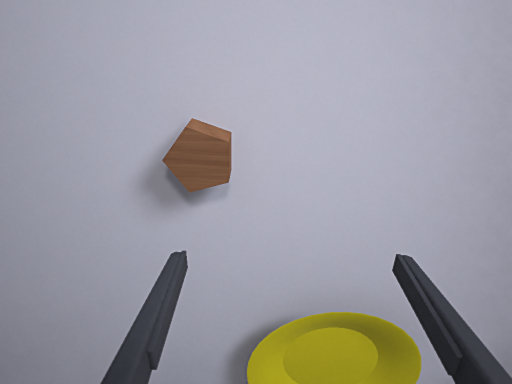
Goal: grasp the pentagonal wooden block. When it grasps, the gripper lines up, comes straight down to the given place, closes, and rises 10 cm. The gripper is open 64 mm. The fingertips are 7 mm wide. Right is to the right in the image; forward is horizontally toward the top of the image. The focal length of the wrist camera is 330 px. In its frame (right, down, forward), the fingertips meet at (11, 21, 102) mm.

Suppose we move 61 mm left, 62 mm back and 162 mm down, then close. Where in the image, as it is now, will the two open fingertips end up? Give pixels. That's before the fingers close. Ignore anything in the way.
(160, 195) and (237, 196)

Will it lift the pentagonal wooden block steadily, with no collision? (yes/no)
no

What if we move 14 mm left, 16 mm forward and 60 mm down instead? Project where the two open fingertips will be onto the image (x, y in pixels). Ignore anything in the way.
(179, 145) and (320, 147)

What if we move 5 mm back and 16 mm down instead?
(197, 241) and (374, 244)

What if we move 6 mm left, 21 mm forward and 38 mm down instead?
(186, 152) and (352, 154)
